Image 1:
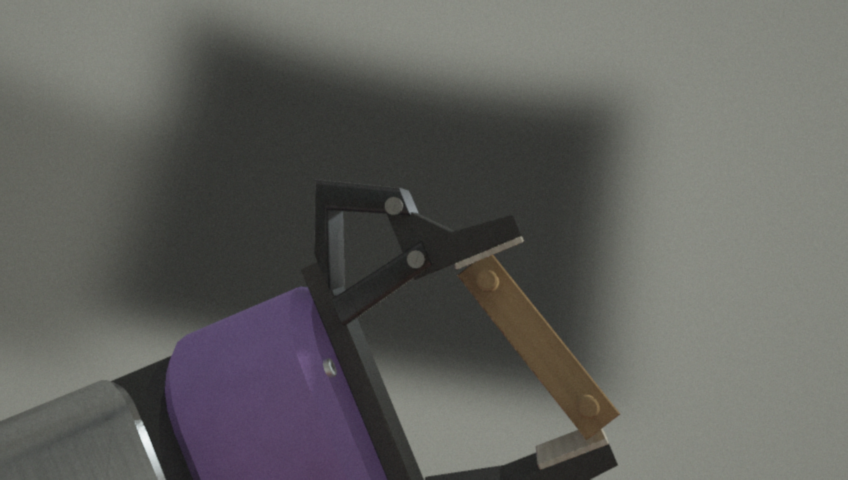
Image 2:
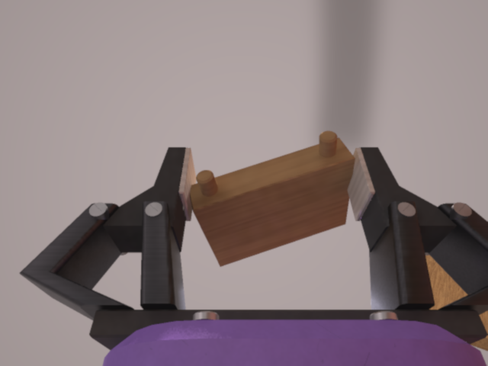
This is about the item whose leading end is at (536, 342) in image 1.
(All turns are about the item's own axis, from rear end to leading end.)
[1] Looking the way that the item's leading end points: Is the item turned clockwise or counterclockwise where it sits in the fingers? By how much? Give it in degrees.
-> clockwise, 16°
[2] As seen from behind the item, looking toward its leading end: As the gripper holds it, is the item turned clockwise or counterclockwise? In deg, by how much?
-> clockwise, 16°
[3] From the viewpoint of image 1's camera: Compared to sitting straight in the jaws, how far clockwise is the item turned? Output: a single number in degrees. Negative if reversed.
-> -16
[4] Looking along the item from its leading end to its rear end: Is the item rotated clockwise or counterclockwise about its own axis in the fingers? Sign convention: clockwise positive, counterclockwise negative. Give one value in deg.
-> -16
